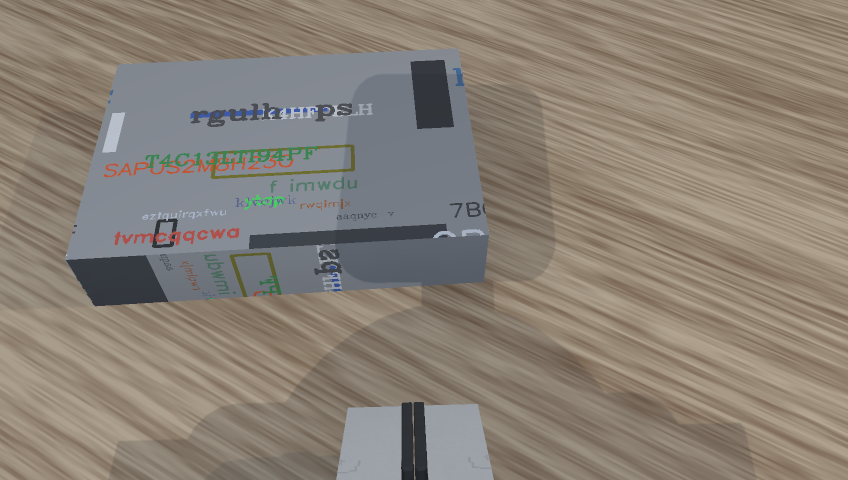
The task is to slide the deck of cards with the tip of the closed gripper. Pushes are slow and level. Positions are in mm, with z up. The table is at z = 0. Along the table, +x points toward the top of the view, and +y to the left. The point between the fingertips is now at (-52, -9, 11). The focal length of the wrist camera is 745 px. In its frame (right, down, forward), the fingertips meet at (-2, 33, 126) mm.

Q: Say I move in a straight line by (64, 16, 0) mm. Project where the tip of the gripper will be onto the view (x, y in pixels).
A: (342, 159)

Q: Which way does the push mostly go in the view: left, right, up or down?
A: up

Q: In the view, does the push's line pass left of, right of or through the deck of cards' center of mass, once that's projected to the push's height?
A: Right of it

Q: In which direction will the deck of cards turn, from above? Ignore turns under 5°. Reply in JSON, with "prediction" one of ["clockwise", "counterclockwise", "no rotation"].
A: {"prediction": "counterclockwise"}

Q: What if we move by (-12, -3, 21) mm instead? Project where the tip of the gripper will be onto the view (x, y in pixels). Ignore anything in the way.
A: (434, 453)

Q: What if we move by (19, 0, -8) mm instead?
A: (414, 358)
